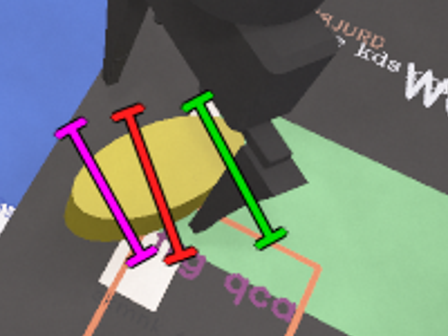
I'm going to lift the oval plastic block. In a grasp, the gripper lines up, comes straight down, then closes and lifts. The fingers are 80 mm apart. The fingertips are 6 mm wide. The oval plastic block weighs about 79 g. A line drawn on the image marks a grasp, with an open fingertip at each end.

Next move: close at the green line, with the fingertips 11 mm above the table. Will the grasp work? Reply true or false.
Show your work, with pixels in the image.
Open fingertips: [197, 101] and [270, 238]
Way in: clear.
The fingers overlap it by 18 mm from their tips.
They meet a corner or a slope.
That's too steep for friction to hold.
Answer: false
